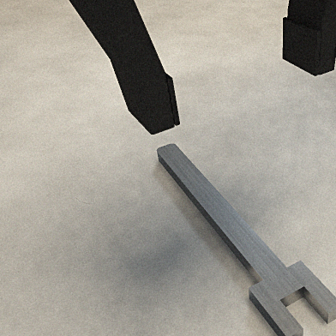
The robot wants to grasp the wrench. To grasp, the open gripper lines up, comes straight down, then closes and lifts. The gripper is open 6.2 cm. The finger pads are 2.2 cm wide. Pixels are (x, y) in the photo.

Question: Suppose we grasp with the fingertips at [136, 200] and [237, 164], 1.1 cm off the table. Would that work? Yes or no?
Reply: No
